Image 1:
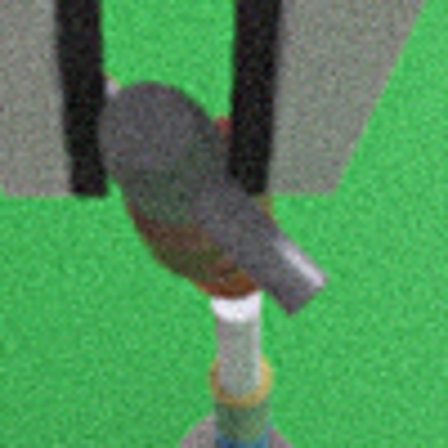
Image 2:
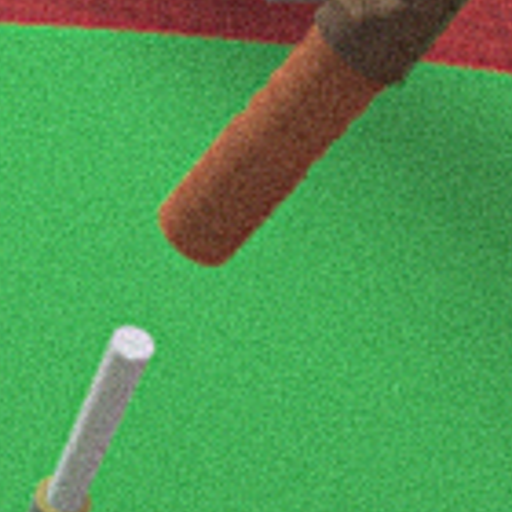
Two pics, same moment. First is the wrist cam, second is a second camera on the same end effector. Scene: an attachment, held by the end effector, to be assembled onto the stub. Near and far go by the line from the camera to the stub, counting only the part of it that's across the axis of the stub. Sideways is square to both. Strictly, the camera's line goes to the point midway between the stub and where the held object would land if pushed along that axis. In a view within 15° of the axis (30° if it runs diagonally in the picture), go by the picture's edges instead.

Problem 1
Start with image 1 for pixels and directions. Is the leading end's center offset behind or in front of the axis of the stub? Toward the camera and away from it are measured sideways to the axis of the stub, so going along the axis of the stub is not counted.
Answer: in front
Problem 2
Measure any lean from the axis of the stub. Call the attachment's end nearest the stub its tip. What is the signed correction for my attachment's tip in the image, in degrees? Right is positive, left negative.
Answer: -4°
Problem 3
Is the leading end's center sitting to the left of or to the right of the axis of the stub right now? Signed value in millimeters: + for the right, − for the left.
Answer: -0.2
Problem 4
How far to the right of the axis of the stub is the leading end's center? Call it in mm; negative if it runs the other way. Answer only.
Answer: -0.2
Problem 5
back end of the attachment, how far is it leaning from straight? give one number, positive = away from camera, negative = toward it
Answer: -13°
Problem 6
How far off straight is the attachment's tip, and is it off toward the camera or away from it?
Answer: 13°, away from the camera
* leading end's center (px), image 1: (231, 252)
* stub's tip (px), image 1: (236, 298)
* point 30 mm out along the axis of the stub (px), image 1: (231, 206)
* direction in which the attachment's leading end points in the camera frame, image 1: [0.11, 0.10, 0.99]
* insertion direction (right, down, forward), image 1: [0.06, 0.32, 0.94]
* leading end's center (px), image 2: (194, 233)
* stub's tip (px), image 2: (133, 342)
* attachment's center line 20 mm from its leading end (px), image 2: (291, 123)
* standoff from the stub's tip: 20.5 mm
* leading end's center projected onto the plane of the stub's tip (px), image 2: (143, 345)
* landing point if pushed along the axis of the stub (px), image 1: (234, 310)
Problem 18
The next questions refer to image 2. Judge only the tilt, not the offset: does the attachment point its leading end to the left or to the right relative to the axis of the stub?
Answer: left
